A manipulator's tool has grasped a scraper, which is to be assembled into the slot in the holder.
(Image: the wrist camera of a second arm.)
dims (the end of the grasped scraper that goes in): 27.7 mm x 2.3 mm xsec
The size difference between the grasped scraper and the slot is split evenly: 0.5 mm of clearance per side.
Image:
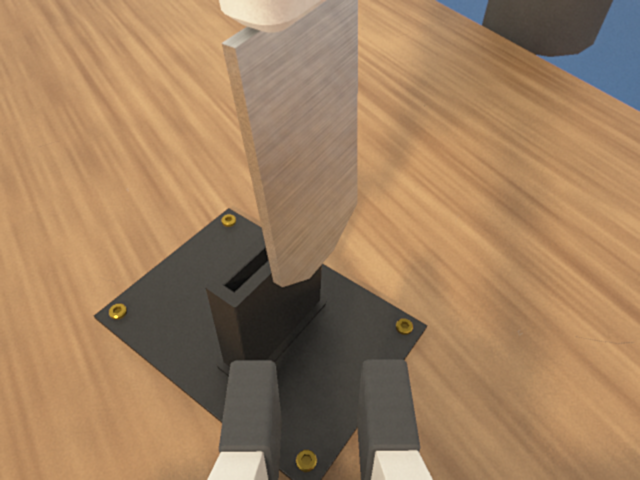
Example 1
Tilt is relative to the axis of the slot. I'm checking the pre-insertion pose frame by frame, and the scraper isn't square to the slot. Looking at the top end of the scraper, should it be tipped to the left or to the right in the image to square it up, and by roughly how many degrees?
To the right, about 5°
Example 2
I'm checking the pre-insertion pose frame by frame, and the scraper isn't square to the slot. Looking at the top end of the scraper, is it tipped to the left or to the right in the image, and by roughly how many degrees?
To the left, about 5°
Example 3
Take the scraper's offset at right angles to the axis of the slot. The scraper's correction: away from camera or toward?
Away from the camera.
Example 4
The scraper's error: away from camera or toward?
Toward the camera.
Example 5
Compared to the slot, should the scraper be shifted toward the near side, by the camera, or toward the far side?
Toward the far side, 10.4 mm.
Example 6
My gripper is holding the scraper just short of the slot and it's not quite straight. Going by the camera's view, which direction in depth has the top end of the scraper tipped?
Toward the camera
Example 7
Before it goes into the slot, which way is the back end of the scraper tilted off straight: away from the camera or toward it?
The back end is tilted 2° toward the camera.
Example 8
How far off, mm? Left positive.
-12.3 mm
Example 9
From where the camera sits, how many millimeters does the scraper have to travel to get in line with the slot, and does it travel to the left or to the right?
12.3 mm, to the left
